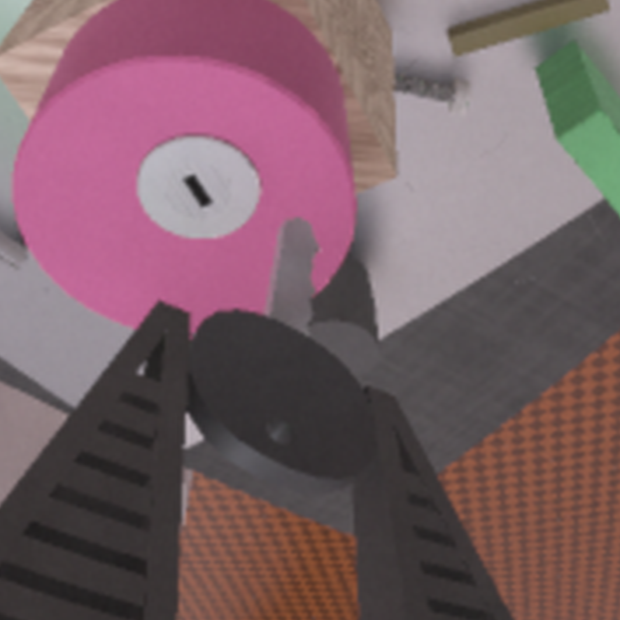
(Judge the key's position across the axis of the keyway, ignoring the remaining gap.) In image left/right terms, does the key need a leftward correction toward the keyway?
Yes
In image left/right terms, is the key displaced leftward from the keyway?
No
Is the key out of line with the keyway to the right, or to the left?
right
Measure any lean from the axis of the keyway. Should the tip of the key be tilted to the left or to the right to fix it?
The tip should be tilted to the left.
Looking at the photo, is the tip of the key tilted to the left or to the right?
To the right.
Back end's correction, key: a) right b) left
a
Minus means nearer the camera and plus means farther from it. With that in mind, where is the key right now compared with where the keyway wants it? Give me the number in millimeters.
-10.0 mm
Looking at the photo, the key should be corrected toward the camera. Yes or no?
No
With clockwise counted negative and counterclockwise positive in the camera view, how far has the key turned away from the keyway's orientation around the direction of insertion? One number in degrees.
+33°
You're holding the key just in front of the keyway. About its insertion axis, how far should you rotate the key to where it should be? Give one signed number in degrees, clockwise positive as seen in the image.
+33°
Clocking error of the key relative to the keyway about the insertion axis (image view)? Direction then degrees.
CCW 33 deg
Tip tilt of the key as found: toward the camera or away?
As found, the tip is tilted 8° away from the camera.
